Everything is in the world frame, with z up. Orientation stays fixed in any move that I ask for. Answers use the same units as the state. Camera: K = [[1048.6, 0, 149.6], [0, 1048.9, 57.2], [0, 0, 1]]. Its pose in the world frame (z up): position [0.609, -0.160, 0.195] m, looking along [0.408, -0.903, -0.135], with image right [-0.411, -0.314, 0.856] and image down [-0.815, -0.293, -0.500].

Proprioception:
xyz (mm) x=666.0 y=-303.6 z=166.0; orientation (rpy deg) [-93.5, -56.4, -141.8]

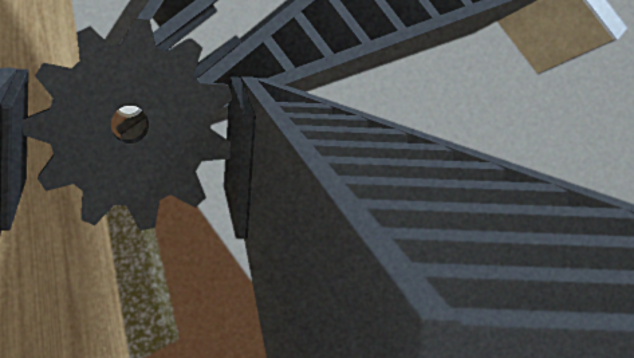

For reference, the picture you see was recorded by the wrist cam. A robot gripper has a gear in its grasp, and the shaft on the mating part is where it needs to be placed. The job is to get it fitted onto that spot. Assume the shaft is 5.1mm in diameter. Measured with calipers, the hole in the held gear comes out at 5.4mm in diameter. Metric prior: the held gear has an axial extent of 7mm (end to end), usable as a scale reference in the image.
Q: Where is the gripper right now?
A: x=666.0 y=-303.6 z=166.0
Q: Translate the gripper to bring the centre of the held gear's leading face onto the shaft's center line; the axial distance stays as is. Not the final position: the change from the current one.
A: x=2.3 y=0.8 z=1.5
